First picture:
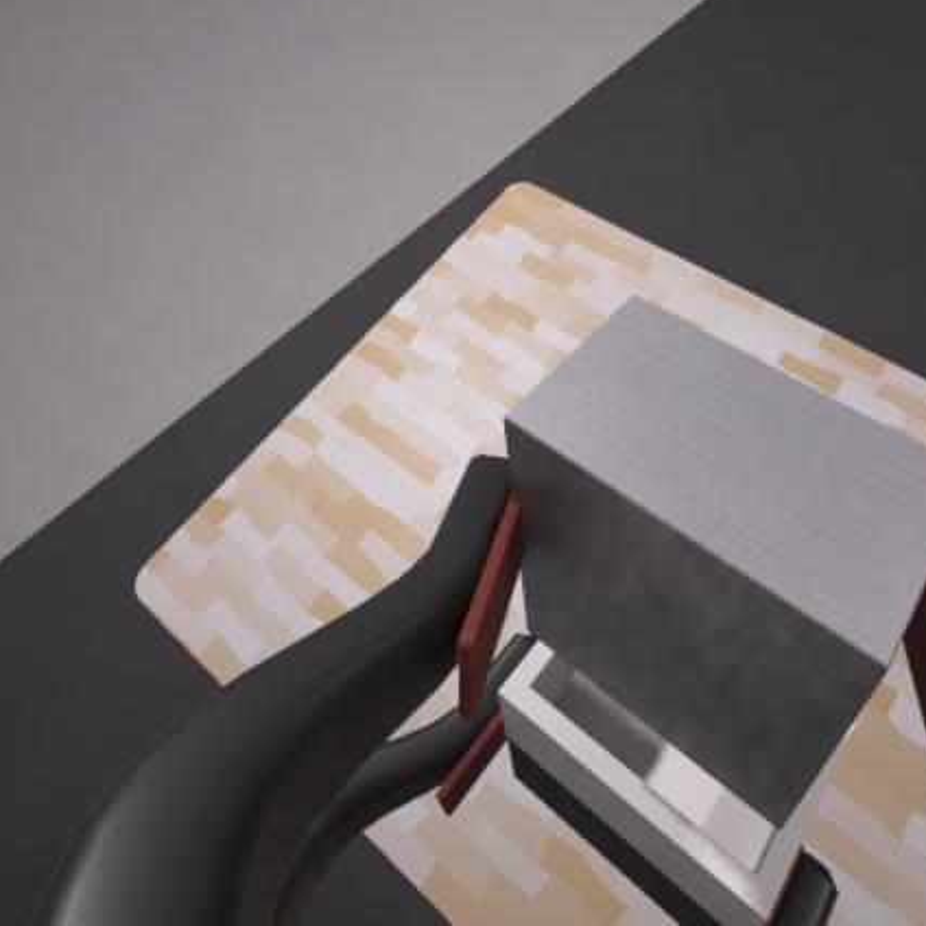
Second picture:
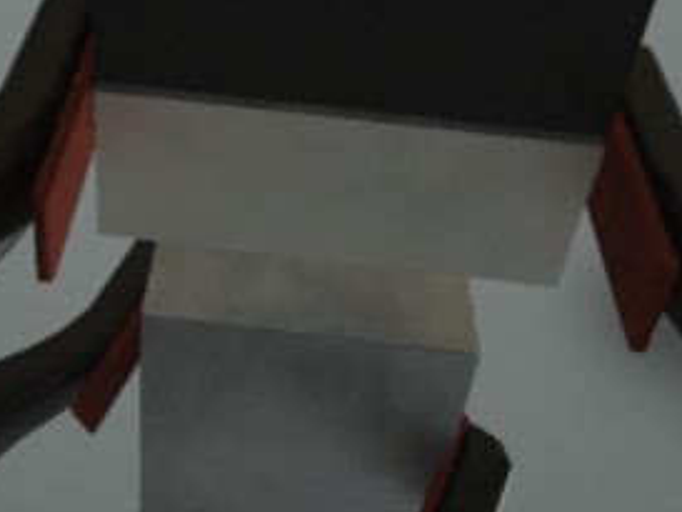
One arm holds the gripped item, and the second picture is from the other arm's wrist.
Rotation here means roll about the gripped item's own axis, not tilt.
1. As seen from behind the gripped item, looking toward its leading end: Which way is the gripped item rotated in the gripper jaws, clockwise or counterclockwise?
Clockwise
